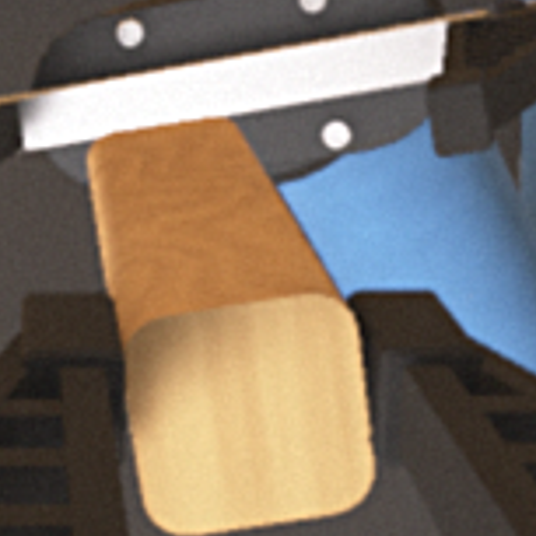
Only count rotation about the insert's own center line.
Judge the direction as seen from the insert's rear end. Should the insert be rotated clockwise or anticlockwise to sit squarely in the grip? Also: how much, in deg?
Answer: clockwise, 9°

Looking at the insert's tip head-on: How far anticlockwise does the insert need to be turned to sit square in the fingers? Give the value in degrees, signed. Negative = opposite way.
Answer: 9

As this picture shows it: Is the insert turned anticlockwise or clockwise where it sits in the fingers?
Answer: anticlockwise

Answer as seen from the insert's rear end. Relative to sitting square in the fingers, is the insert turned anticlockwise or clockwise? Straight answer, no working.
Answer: anticlockwise

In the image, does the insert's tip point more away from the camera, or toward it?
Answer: away
